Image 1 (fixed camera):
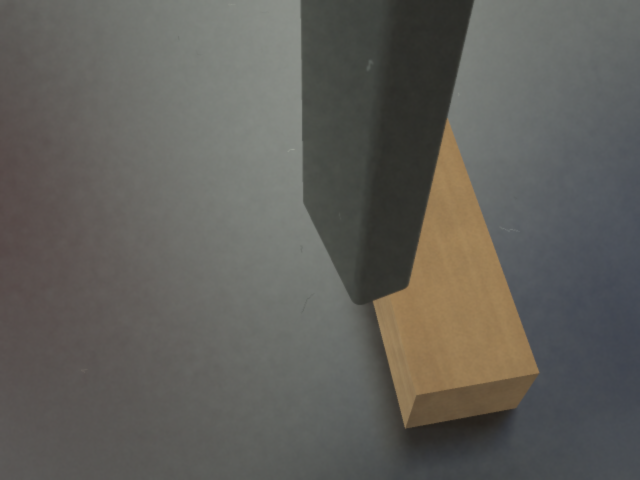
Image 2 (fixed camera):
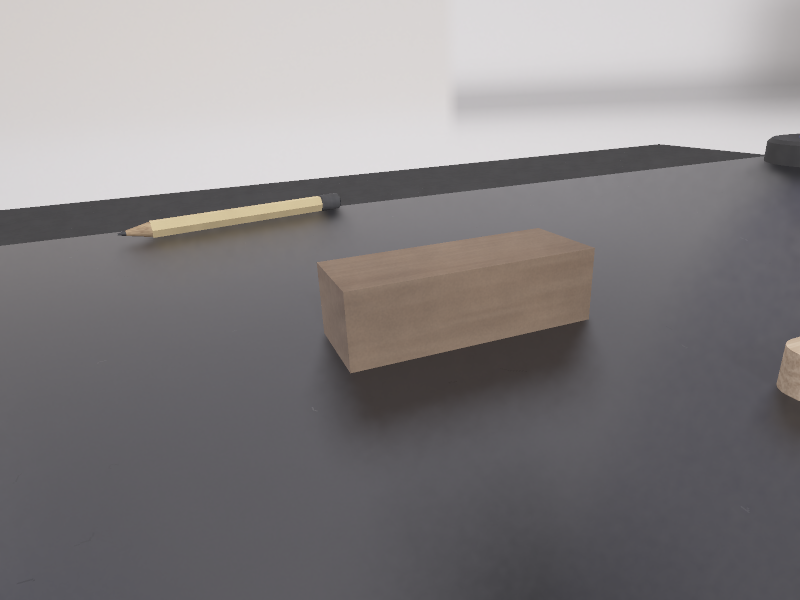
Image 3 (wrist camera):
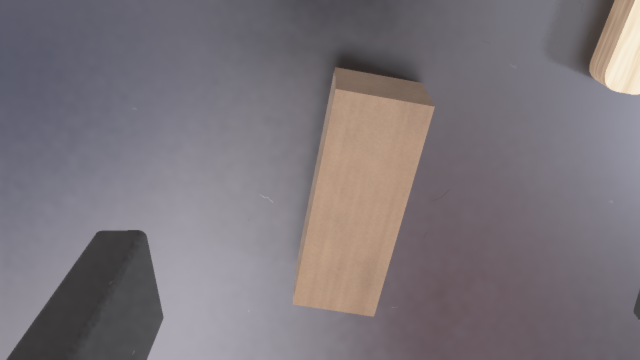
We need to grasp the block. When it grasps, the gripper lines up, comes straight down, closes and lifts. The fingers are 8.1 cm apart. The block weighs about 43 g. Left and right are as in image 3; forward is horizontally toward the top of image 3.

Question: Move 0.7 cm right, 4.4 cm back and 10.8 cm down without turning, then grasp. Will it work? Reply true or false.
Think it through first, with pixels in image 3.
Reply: Open fingertips: (271, 196) and (484, 192)
Their height above the table: 0.6 cm
Way in: clear.
The fingers overlap it by 1.9 cm from their tips.
Width at the pads: 3.3 cm
Once gripped, the pads press on it about 5° from head-on.
Weight: about 43 g
Center of mass: (355, 197), 0.3 cm horizontally from the middle of where it's gripped
The pads can hold that.
Answer: true
